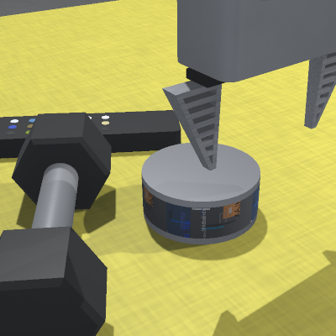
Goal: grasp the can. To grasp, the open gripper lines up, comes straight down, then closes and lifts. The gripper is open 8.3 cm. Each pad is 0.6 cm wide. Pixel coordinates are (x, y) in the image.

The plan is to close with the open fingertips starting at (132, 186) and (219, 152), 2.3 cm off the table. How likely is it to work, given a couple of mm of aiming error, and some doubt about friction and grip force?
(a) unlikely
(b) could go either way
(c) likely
b
